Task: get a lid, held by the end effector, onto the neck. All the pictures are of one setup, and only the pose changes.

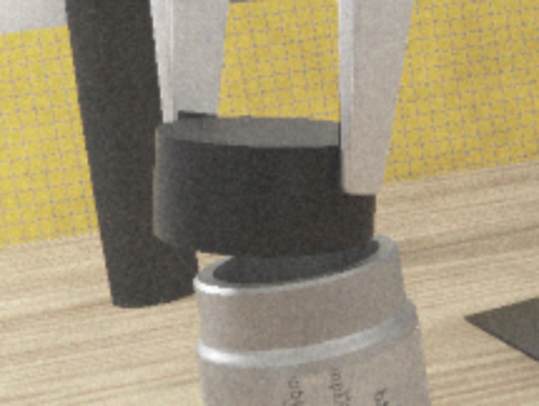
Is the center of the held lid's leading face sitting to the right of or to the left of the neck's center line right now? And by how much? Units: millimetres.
6.9 mm left
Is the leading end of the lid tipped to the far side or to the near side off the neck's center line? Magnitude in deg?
2 degrees to the far side
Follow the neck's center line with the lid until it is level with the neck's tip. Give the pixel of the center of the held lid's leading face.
(270, 258)
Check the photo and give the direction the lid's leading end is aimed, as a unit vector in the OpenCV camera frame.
[-0.05, 0.99, 0.12]

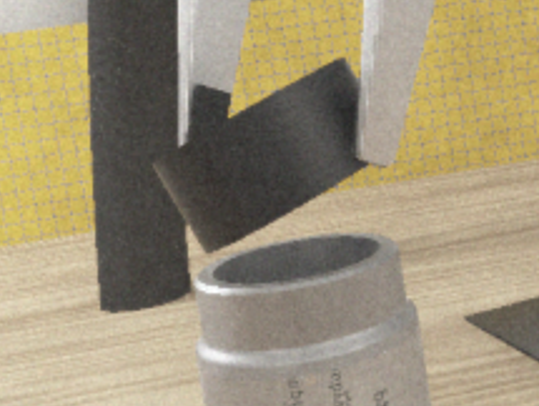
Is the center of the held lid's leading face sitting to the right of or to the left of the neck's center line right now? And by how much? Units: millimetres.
3.6 mm right
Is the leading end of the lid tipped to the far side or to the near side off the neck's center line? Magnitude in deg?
6 degrees to the near side
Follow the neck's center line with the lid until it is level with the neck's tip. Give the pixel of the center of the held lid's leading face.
(309, 251)
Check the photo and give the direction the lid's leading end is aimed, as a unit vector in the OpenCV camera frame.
[0.49, 0.87, 0.08]

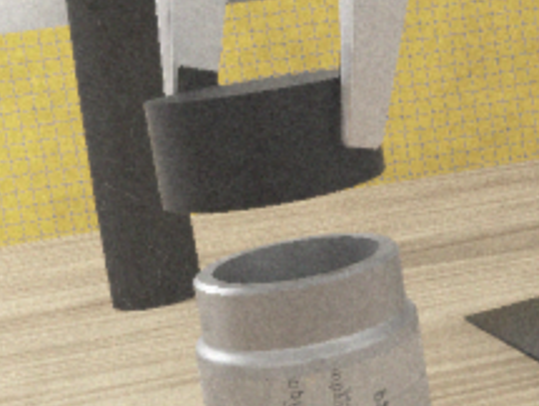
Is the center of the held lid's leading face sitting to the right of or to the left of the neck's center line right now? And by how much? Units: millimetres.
2.4 mm left
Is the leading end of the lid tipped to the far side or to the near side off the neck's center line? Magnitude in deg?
0 degrees
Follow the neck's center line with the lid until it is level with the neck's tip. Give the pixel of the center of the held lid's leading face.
(288, 261)
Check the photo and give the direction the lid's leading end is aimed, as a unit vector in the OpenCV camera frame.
[0.14, 0.98, 0.11]

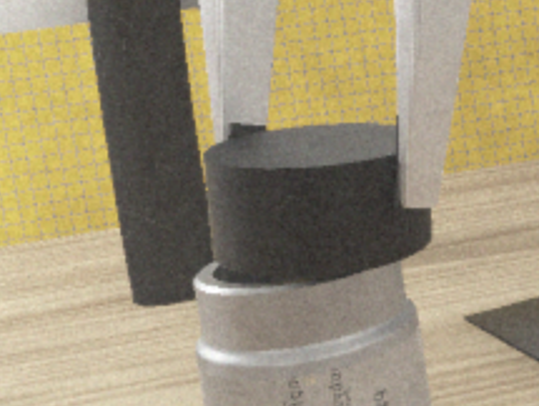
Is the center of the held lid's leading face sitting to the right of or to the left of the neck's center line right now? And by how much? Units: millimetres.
7.8 mm right
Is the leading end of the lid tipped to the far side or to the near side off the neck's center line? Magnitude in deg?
4 degrees to the far side
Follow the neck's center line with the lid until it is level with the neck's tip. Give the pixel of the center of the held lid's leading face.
(326, 253)
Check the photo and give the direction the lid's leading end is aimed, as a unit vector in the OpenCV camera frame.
[0.06, 0.98, 0.17]

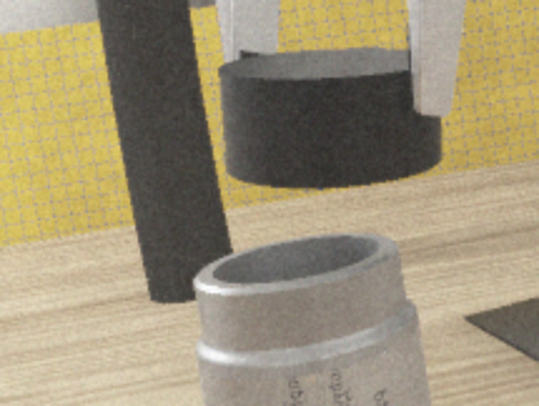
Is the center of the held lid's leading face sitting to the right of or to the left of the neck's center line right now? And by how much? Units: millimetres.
14.1 mm right
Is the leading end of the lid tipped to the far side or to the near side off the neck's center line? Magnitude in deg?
5 degrees to the far side
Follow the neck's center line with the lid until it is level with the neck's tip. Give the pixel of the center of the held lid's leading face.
(348, 245)
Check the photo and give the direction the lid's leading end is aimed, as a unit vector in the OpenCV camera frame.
[0.03, 0.98, 0.19]

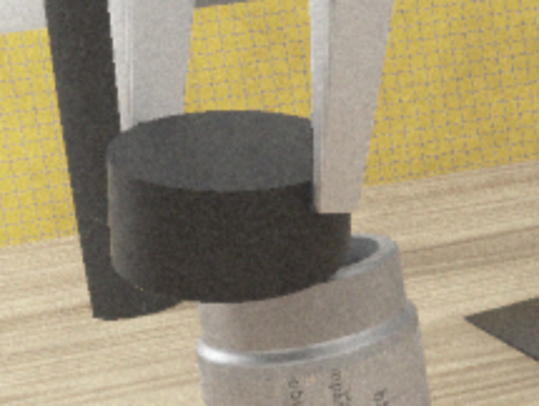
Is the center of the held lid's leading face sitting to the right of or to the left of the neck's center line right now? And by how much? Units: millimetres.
15.5 mm left
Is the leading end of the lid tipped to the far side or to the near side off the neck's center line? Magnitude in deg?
13 degrees to the far side
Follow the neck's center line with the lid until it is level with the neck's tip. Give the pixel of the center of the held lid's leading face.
(238, 280)
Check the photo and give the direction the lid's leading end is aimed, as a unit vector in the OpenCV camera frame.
[-0.06, 0.95, 0.30]

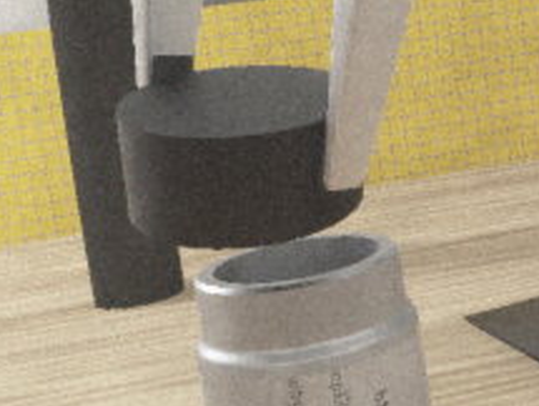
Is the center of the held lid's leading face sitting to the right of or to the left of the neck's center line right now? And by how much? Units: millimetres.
9.8 mm left
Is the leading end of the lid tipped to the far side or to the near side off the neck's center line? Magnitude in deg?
13 degrees to the far side
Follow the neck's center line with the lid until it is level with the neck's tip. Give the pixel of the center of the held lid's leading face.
(261, 273)
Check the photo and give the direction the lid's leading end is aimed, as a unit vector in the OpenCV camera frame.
[0.02, 0.95, 0.32]

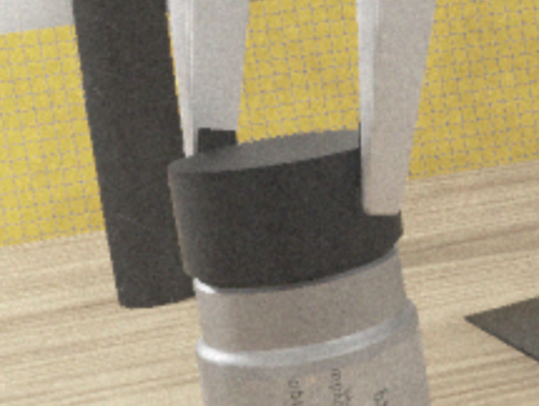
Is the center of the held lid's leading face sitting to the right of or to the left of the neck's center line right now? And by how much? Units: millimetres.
0.0 mm
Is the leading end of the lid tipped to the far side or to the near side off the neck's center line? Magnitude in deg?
0 degrees
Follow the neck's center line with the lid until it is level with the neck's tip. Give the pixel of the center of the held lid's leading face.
(297, 258)
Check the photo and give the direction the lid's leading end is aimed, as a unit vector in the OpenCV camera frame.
[0.13, 0.98, 0.12]
